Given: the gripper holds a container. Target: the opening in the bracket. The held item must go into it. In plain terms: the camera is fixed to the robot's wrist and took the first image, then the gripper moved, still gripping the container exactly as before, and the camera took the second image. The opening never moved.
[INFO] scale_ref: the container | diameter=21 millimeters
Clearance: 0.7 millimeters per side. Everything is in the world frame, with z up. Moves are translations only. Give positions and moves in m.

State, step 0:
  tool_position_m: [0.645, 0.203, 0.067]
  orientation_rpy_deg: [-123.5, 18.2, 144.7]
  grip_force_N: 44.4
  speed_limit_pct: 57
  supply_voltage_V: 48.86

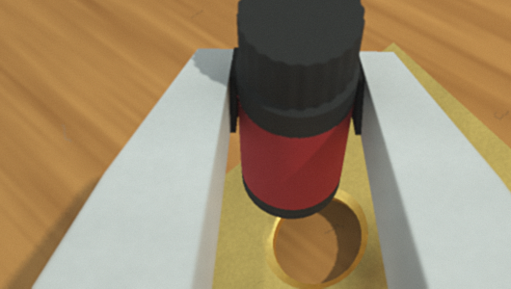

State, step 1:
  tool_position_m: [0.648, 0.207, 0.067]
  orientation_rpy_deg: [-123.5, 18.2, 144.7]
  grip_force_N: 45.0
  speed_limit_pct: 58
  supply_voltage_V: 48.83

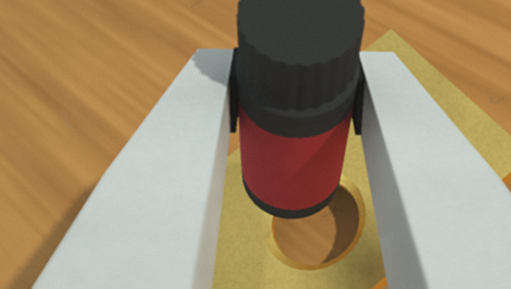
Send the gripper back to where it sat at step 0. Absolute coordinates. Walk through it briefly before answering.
Now at [0.648, 0.207, 0.067]
Move by [-0.003, -0.004, 0.000]
x: 0.648 - 0.003 = 0.645
y: 0.207 - 0.004 = 0.203
z: 0.067 + 0.000 = 0.067
Final answer: [0.645, 0.203, 0.067]
